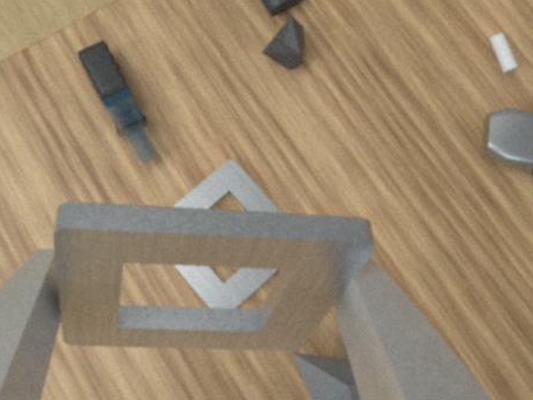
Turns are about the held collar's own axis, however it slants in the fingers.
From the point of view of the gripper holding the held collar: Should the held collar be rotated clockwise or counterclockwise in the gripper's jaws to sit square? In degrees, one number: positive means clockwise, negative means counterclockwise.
-8

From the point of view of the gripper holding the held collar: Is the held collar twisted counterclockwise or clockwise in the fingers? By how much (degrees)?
clockwise, 8°

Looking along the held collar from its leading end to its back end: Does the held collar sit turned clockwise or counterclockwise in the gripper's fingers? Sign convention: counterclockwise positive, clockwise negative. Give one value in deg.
8

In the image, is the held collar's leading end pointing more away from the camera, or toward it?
away
